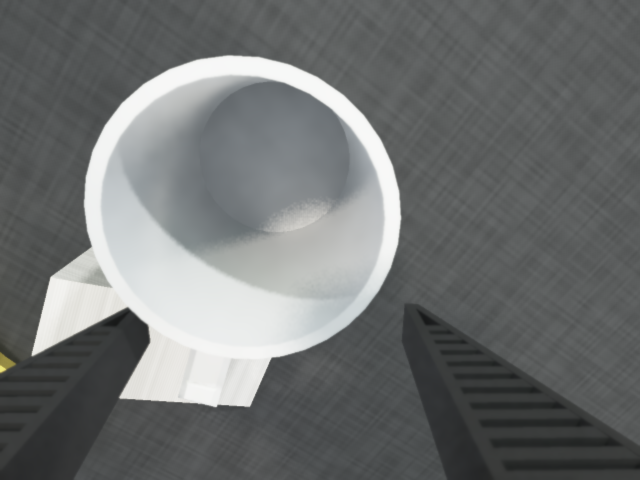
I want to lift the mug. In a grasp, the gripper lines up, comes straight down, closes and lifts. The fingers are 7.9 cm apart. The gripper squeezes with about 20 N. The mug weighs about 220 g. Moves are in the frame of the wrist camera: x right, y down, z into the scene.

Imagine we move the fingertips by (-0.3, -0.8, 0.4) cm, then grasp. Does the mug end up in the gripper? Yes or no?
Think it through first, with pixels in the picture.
Open fingertips: (143, 294) and (390, 294)
Their height above the table: 7.0 cm
Way in: clear.
The fingers overlap it by 3.0 cm from their tips.
Width at the pads: 5.0 cm
Once gripped, the pads press on it head-on.
Weight: about 220 g
Center of mass: (261, 195), 2.6 cm horizontally from the middle of where it's gripped
The pads can hold that.
Answer: Yes

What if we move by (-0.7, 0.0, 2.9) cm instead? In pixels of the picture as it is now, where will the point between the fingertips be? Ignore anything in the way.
(264, 308)

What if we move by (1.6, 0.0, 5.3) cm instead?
(325, 300)

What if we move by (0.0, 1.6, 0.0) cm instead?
(276, 373)

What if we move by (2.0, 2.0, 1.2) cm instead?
(338, 376)

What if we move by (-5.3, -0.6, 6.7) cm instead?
(175, 283)

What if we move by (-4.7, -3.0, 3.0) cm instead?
(160, 229)

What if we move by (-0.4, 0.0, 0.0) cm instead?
(262, 322)

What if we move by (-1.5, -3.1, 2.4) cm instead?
(243, 225)
